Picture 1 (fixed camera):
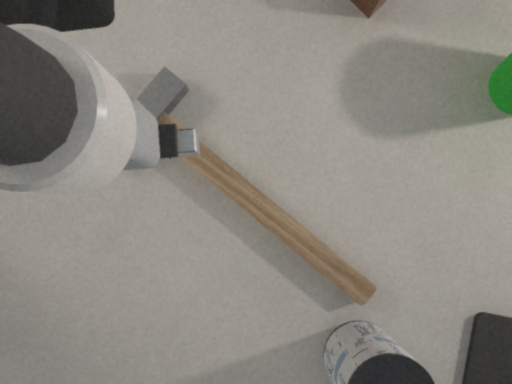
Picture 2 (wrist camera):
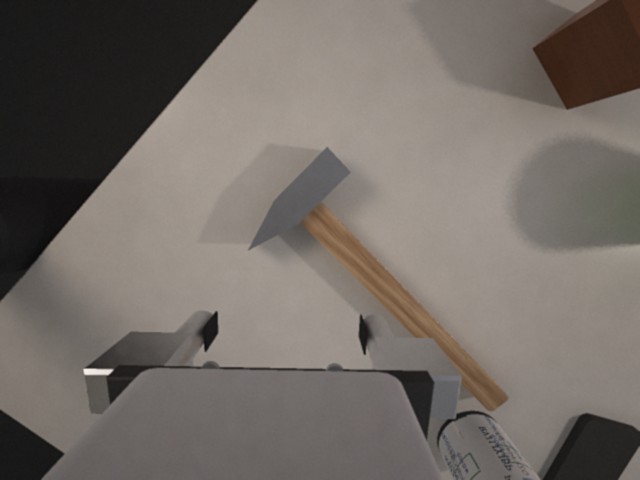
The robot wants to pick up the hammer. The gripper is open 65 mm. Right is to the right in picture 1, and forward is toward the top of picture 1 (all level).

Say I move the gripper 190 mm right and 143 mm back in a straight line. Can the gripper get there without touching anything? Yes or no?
Yes
